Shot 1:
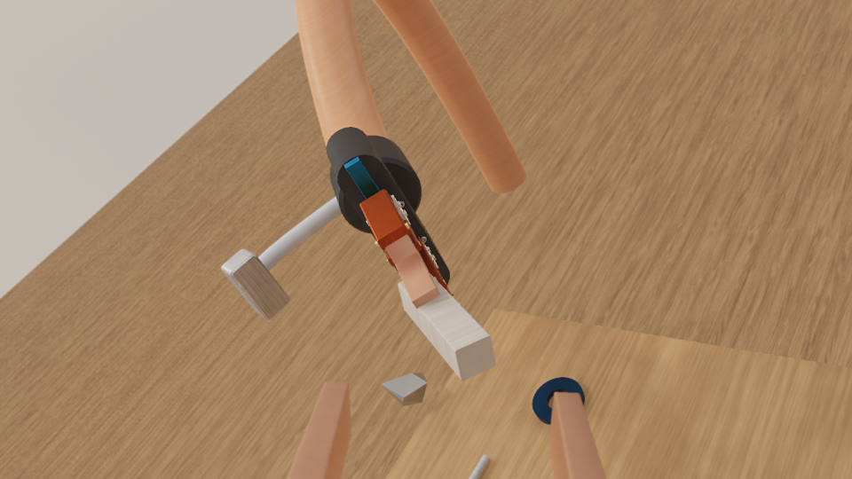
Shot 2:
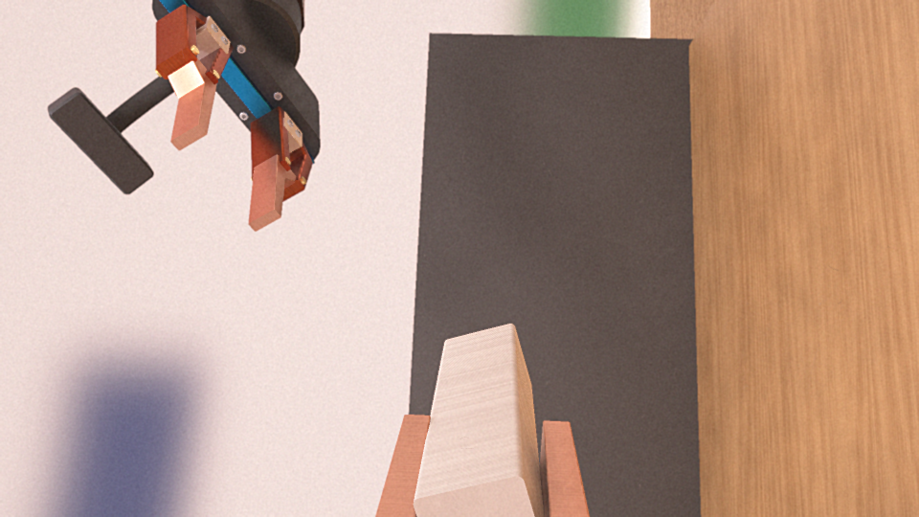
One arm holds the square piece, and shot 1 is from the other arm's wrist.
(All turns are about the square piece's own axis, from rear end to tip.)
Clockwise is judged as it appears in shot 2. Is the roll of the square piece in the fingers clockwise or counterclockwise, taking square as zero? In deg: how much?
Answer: 17.4° counterclockwise
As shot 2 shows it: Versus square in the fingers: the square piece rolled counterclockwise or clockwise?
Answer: counterclockwise
